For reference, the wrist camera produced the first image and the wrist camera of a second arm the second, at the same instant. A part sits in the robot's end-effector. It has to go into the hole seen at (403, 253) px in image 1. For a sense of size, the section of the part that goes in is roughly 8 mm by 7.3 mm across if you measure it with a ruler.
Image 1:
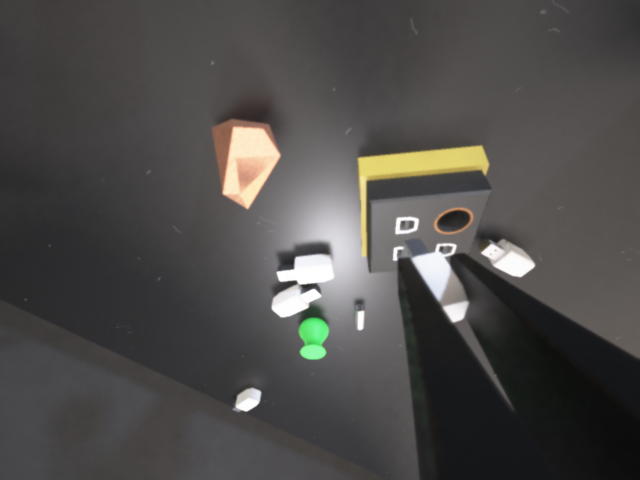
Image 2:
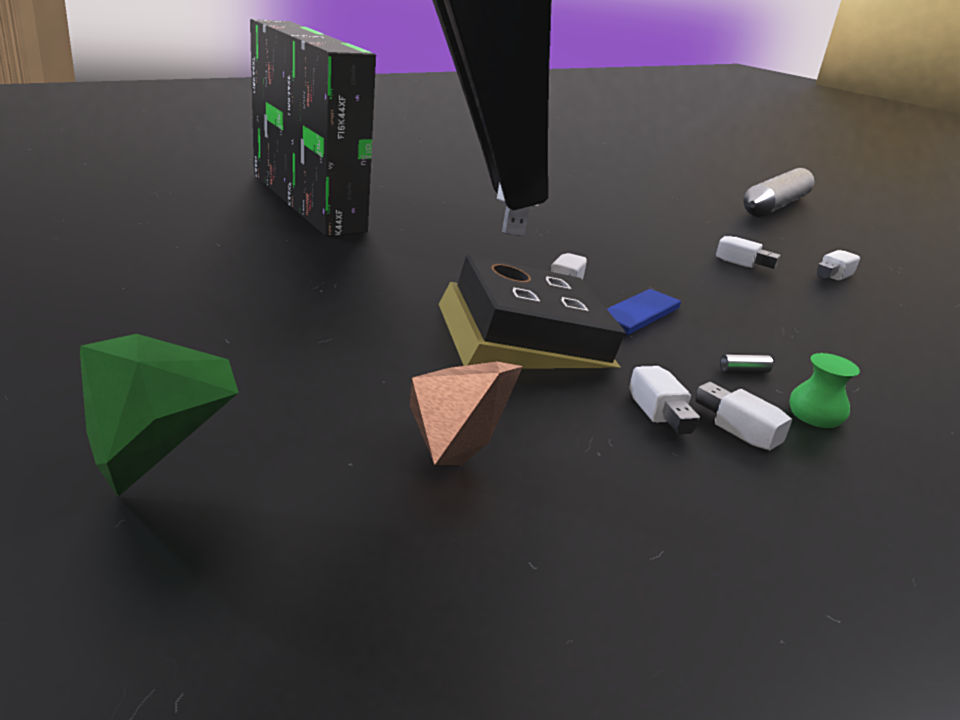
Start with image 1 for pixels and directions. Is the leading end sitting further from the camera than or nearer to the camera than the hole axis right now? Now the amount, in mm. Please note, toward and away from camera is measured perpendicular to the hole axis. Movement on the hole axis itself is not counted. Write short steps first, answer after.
Image 1: leading end at (411, 244), hole at (403, 253)
Image 2: leading end at (511, 233), hole at (573, 303)
Let g be the gap along the axis, d the offset away from image 1's camera, and s the offset to the right in image 1
s ≈ 4.5 mm
In image 1 it looks -2.8 mm out along the axis: 0.8 g + 0.6 d - 0.01 s = -2.8
In image 2 it looks -32.6 mm across the axis (right is positive): 0.77 d - 0.64 s = -32.6
Solving: g = 25.5 mm, d = -38.6 mm
Answer: Nearer, 38.6 mm

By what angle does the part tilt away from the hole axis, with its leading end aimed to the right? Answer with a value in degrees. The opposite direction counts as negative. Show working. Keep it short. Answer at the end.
Leading end at (411, 244)
30 mm back along its center line: (445, 302)
If it were straight, that would be at (427, 308)
The difference has a component of 18.6 px to the right
At about 2.92 px/mm, that's 18.6 / 2.92 = 6.4 mm
Its tail end leans asin(6.4 / 30) = 12° that way, so its leading end points to the left
Answer: -12
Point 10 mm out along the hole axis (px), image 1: (406, 267)
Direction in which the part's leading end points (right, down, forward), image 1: [-0.20, -0.67, 0.71]
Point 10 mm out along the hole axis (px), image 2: (581, 282)
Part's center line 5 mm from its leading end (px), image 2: (514, 221)
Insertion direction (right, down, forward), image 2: [-0.29, 0.86, 0.42]
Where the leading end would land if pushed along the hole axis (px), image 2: (493, 291)
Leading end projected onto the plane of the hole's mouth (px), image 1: (400, 203)
